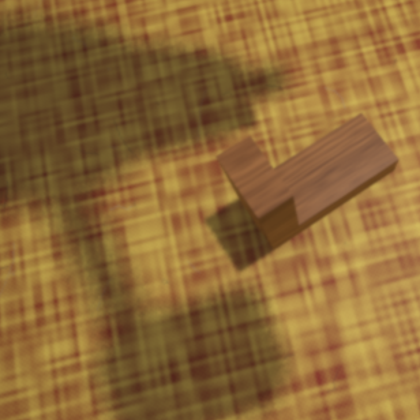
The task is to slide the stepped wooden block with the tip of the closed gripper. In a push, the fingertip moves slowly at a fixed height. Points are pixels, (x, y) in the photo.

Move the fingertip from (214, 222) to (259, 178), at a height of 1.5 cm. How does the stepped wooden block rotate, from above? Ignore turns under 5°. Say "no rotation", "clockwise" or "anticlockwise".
clockwise
